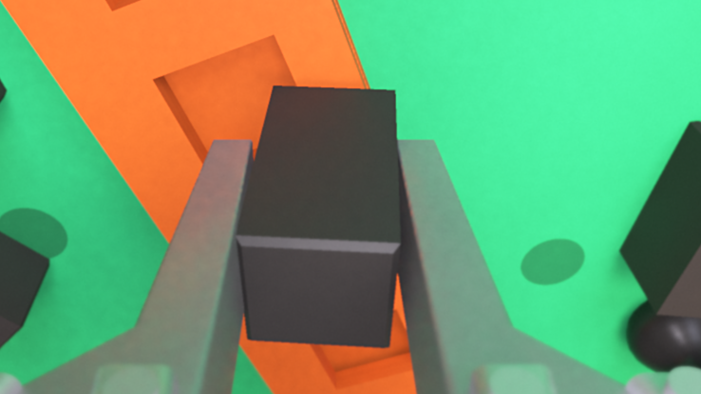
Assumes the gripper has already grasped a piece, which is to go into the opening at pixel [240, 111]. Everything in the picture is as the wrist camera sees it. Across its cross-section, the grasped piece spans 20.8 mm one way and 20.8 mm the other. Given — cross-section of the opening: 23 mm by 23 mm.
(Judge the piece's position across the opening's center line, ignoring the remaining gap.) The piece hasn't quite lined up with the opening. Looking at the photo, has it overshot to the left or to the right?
It has overshot to the right.
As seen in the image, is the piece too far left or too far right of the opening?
Too far right
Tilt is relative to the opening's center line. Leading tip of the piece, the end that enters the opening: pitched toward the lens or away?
Toward the lens
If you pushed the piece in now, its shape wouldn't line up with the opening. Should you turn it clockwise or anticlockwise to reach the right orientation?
Turn it anticlockwise.
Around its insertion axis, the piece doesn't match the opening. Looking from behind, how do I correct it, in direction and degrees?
Counter-clockwise by 20.5°
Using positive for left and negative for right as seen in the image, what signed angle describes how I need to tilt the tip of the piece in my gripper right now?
5.9°
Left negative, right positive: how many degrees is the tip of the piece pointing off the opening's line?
5.9°
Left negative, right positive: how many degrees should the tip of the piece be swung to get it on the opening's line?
-5.9°
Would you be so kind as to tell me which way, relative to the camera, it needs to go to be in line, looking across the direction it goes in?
Toward the camera
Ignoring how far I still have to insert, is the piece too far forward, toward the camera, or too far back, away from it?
It's too far back.
